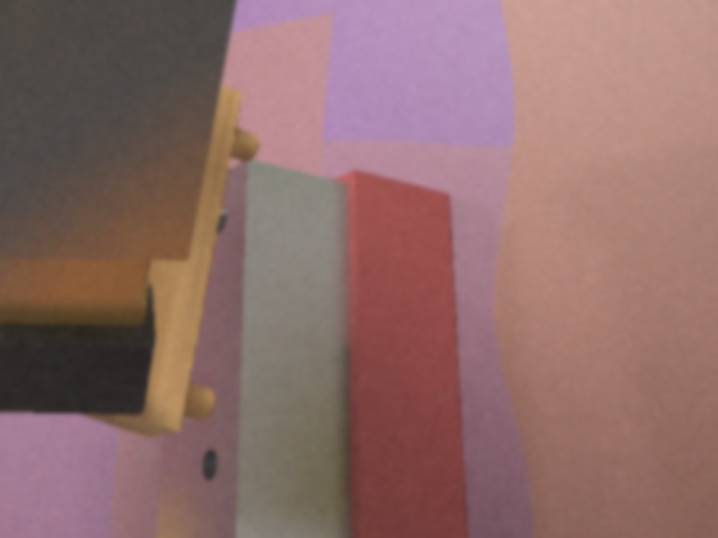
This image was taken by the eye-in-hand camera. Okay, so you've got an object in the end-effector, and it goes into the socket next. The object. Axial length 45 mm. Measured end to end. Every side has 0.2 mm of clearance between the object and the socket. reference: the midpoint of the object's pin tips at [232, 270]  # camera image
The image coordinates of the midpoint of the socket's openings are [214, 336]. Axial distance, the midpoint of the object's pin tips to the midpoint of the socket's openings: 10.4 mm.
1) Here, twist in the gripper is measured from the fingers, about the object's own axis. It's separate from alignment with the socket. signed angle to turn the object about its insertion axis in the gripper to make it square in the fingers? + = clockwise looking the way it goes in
-17°

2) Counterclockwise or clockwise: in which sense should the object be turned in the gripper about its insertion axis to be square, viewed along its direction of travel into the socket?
Counterclockwise

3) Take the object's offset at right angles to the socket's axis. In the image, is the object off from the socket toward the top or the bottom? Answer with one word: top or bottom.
top

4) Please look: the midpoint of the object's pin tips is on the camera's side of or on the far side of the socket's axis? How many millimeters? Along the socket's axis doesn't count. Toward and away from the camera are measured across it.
21.2 mm to the camera's side

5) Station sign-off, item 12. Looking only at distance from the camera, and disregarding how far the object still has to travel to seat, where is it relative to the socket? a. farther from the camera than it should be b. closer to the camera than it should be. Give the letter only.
b

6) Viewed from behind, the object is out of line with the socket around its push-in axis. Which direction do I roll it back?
Clockwise

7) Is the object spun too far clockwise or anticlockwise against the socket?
anticlockwise

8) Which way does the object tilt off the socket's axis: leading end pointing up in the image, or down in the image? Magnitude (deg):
9° down

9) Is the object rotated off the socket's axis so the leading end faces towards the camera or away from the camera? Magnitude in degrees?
2° towards

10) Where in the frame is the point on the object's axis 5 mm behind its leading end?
[206, 260]

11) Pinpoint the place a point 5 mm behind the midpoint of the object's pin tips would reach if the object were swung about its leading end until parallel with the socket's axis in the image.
[206, 264]

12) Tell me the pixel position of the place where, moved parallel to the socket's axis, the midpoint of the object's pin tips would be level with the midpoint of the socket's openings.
[285, 281]
